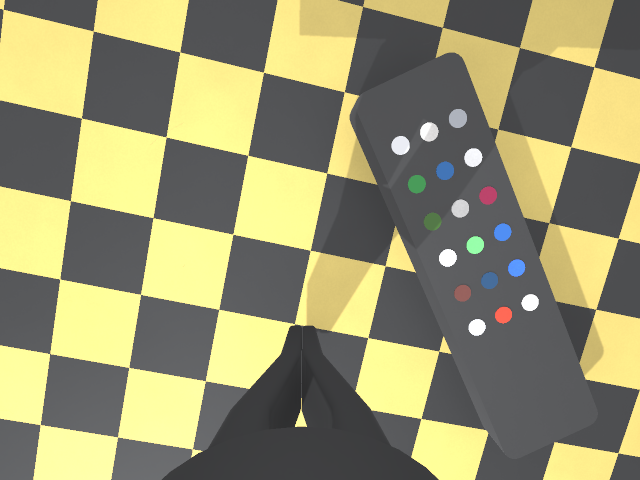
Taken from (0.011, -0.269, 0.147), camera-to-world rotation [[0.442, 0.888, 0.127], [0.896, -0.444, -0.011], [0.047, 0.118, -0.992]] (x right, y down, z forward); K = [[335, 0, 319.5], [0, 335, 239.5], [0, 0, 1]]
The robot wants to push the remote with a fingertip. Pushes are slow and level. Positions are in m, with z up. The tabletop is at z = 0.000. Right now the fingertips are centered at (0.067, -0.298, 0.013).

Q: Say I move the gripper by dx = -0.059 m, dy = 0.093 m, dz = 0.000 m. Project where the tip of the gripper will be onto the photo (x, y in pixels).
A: (445, 121)

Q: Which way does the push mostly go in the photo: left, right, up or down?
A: up

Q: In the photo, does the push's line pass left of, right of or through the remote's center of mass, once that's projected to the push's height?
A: Left of it

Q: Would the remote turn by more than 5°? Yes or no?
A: Yes
